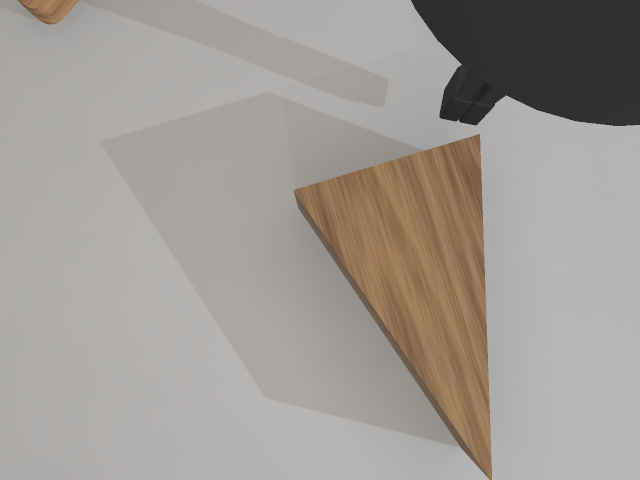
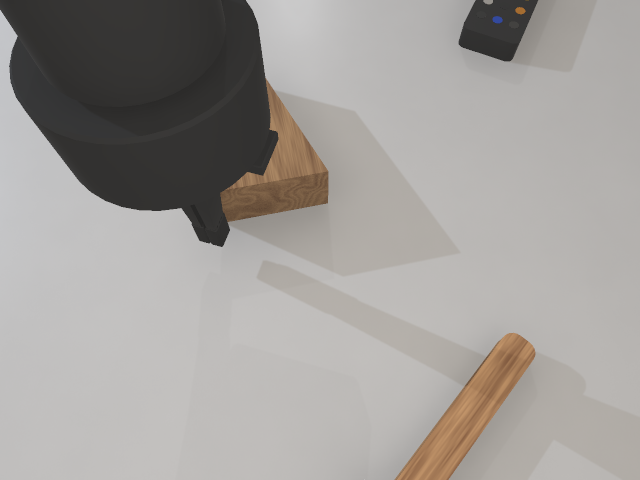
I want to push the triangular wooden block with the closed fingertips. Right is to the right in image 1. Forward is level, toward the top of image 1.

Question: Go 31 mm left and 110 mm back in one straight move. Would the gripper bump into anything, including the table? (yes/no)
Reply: yes
